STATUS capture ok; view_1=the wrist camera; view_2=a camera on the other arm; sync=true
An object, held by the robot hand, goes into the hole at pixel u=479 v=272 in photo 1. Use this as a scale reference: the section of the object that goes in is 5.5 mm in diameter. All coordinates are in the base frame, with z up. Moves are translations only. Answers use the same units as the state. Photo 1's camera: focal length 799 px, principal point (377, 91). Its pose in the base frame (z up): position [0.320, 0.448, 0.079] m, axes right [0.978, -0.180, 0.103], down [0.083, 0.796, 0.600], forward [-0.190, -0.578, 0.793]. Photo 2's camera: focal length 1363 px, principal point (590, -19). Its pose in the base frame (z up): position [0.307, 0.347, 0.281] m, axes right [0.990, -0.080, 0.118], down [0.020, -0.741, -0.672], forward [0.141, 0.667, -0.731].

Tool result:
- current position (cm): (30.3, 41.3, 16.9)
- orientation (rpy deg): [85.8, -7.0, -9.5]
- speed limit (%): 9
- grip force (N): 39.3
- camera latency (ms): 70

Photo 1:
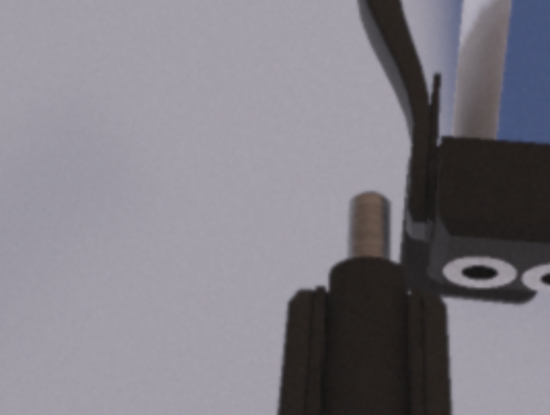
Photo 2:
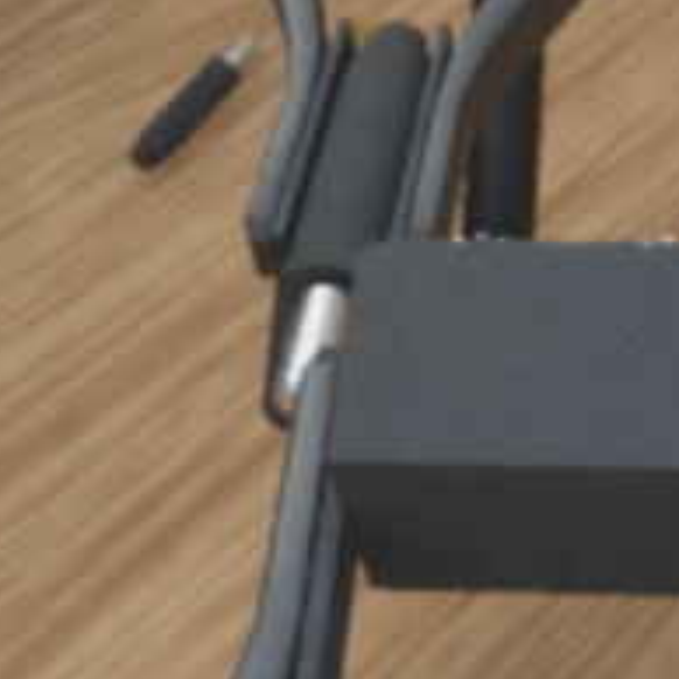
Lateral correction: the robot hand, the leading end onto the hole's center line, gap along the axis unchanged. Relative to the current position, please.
(1.4, -0.2, 2.8)
